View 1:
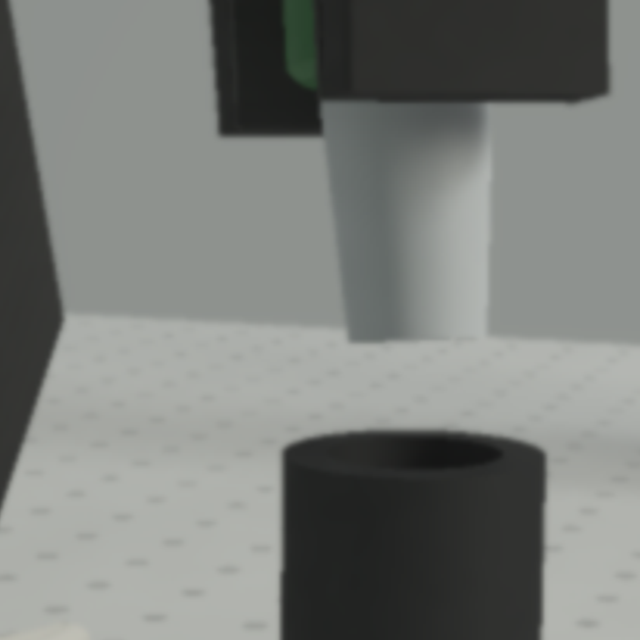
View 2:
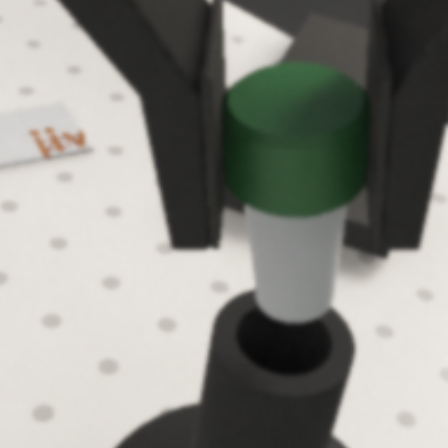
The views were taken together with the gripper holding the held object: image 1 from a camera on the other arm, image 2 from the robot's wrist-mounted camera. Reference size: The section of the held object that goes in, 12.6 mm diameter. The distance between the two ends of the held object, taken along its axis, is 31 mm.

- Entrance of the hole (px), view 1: (414, 452)
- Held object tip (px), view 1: (417, 340)
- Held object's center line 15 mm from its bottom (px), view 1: (407, 141)
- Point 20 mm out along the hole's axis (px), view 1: (419, 188)
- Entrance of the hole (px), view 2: (284, 338)
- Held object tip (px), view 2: (295, 293)
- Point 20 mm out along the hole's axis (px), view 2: (309, 228)
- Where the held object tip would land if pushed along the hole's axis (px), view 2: (284, 338)
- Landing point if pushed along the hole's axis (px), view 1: (415, 452)
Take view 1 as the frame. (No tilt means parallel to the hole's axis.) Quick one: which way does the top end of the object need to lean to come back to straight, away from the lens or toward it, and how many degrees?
Toward the lens, 9°
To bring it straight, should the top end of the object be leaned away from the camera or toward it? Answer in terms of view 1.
Lean it 9 degrees toward the camera.
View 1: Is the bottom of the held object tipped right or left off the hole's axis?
Right
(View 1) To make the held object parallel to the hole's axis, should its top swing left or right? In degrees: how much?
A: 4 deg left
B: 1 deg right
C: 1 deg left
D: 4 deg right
D
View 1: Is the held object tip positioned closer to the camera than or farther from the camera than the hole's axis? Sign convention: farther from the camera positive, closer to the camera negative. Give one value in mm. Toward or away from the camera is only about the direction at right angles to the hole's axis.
0
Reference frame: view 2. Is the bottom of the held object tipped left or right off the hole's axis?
Right
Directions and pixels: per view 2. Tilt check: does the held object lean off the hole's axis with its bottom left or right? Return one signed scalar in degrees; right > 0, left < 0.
9
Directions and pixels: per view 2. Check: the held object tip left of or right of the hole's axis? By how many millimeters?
0 mm
